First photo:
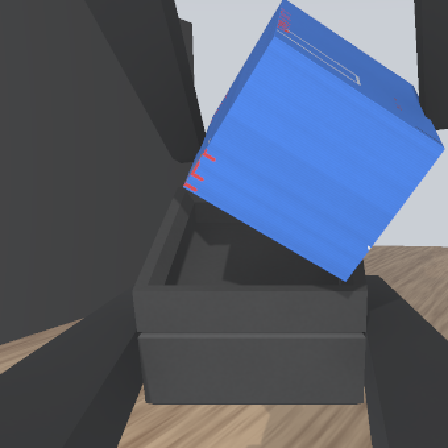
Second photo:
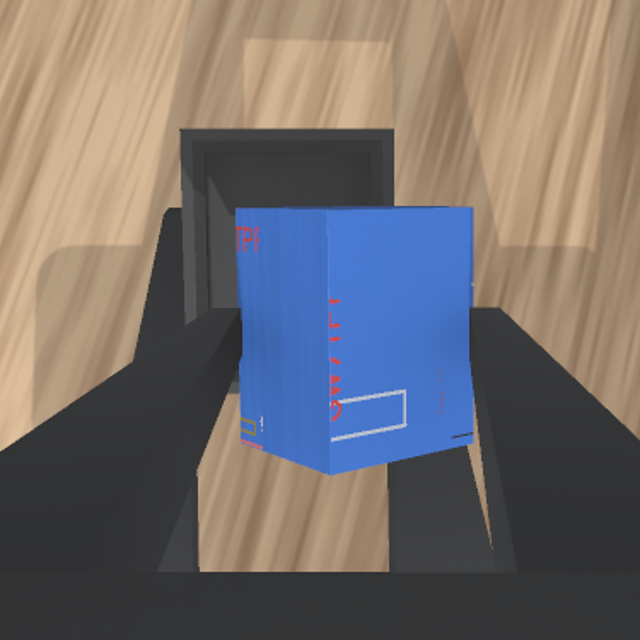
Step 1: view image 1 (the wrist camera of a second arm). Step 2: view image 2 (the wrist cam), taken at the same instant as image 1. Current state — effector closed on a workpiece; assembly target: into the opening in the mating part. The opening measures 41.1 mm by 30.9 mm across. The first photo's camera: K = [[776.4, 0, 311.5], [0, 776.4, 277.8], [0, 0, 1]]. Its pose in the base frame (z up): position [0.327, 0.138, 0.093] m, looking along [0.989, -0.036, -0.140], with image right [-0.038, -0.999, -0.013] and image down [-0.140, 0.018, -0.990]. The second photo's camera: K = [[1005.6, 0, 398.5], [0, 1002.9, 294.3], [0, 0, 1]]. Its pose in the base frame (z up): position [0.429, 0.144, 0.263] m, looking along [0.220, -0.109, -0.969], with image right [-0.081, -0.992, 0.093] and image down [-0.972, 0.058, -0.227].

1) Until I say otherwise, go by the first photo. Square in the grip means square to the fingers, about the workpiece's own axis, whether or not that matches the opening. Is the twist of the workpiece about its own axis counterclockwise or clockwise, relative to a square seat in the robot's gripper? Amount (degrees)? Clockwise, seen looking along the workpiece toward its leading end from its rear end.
0°

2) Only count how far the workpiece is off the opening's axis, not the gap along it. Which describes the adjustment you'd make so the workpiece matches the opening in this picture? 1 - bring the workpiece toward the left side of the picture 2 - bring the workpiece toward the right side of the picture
1

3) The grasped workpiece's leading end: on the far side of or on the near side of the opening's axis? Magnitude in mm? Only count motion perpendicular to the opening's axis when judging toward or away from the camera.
Near side, 10 mm

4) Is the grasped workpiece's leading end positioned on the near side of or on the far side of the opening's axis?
Near side
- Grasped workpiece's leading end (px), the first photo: (272, 190)
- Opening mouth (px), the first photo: (258, 231)
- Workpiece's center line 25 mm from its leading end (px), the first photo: (351, 70)
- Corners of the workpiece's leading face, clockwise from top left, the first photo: (212, 116), (337, 193), (345, 282), (182, 187)
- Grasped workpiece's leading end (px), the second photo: (310, 319)
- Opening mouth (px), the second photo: (290, 261)
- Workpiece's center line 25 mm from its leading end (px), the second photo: (401, 334)
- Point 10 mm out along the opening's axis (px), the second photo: (290, 265)
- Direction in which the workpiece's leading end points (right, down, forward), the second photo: [-0.64, -0.07, 0.77]
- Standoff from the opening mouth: 12 mm
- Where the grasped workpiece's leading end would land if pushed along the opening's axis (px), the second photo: (309, 311)
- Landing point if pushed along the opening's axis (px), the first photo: (273, 251)

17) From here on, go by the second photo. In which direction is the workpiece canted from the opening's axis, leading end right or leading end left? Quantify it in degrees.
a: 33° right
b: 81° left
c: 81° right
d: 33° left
d

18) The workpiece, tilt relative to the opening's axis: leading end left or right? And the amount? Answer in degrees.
Left, 33°
